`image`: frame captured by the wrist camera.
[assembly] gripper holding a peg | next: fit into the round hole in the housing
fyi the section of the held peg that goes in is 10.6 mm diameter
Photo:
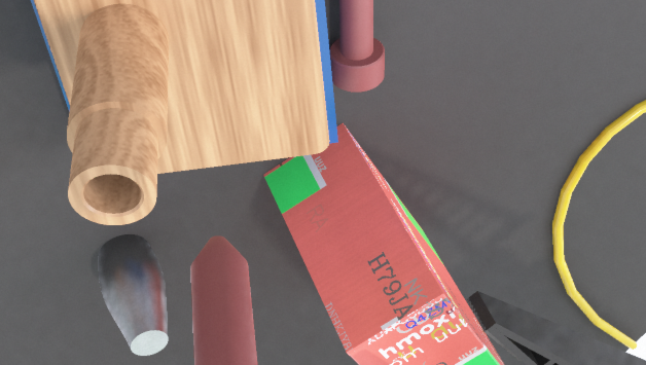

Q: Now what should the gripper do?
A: Move the peg 21.8 mm left and 22.5 mm away from the camera. Then slide it straight in.
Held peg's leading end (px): (217, 241)
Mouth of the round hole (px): (112, 196)
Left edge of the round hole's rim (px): (83, 195)
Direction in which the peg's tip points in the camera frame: [-0.06, -0.67, 0.74]
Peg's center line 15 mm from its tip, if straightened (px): (219, 307)
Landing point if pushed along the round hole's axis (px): (214, 125)
